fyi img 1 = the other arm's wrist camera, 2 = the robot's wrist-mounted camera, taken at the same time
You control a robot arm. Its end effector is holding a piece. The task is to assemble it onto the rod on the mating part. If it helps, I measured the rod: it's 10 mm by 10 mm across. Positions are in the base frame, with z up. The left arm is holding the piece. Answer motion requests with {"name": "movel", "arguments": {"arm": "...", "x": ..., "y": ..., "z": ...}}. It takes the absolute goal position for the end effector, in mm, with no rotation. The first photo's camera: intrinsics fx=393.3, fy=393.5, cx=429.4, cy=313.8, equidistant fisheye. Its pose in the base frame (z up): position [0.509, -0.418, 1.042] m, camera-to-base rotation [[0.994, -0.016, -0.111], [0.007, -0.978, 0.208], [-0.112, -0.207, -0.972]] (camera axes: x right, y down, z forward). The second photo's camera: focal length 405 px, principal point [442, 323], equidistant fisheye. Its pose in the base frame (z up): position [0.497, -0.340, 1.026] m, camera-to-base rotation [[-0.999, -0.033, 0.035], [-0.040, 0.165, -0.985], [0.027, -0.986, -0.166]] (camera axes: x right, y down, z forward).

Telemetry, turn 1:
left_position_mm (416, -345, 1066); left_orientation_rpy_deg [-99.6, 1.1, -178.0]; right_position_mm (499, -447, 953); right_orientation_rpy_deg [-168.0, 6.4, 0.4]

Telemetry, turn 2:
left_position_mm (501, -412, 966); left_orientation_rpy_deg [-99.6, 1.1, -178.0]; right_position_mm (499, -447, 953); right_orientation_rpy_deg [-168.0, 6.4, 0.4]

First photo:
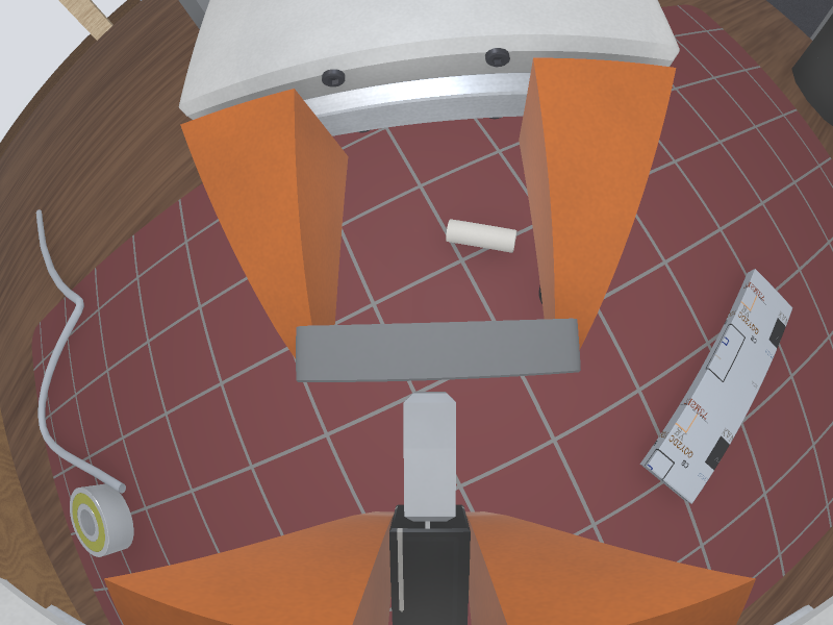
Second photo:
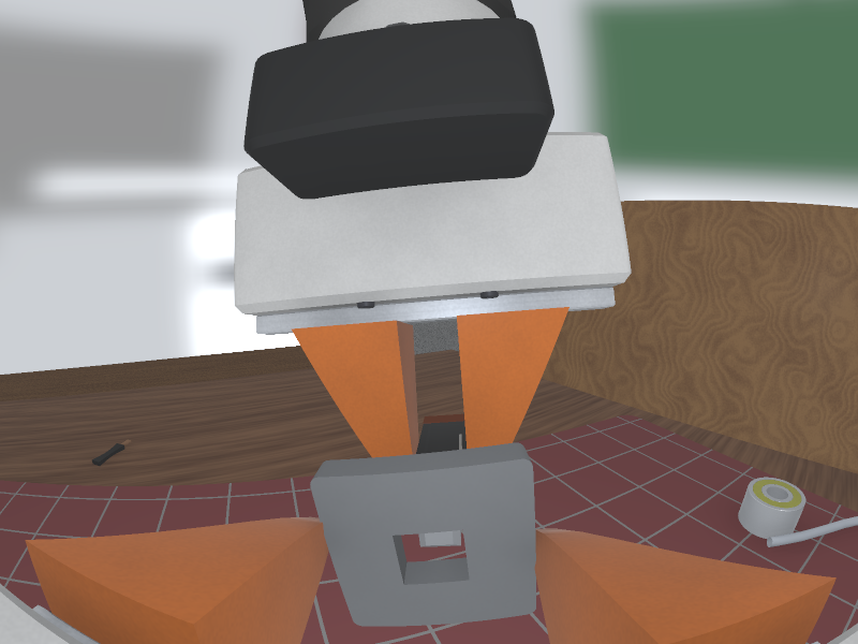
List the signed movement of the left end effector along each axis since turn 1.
(85, -67, -100)

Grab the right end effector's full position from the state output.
(499, -447, 953)
